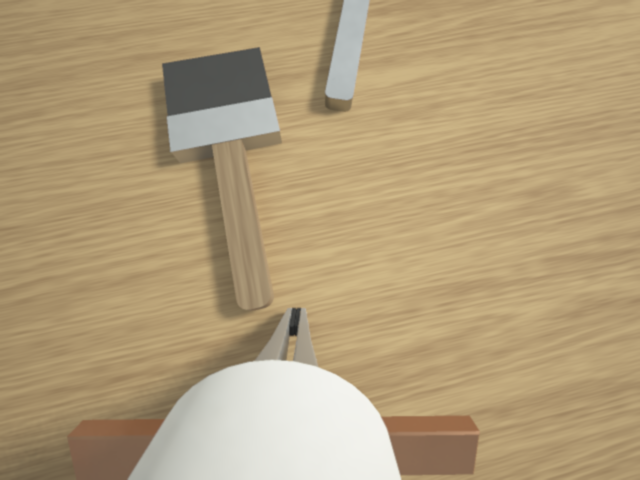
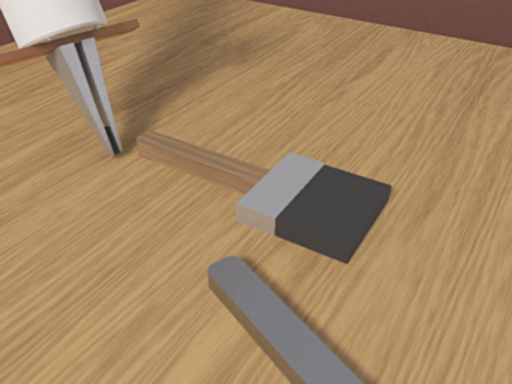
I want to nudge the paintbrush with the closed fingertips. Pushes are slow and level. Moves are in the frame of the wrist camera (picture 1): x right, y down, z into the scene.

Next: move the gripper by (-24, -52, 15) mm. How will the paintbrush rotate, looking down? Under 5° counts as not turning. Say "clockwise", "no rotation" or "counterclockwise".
no rotation

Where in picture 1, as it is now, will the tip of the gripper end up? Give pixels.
(259, 217)
